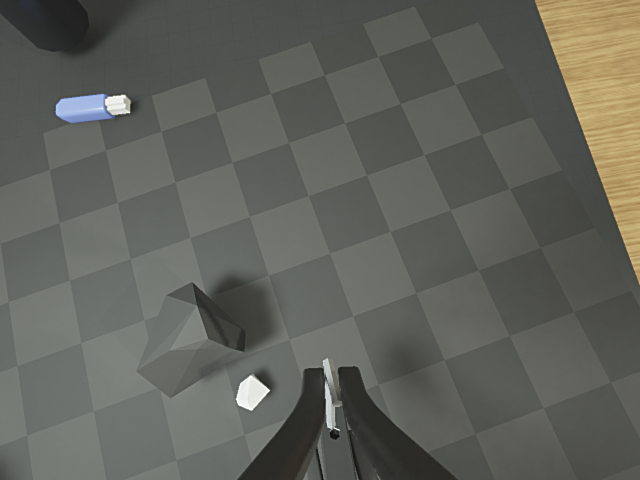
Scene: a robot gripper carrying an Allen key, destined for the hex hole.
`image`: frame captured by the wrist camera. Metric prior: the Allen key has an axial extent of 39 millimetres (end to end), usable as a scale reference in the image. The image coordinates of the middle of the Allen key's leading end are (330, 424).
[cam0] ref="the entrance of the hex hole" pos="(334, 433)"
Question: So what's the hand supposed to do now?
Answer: Roll the Allen key 4 deg clockwise, as seen from its tail end. Move the Allen key 1.4 mm right. Then guide it straight in.
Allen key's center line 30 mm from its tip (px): (329, 379)
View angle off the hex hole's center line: 26 deg
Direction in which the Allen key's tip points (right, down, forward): [0.04, 0.84, 0.54]
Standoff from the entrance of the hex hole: 7.4 mm
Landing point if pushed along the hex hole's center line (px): (331, 434)
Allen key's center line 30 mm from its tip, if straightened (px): (328, 378)
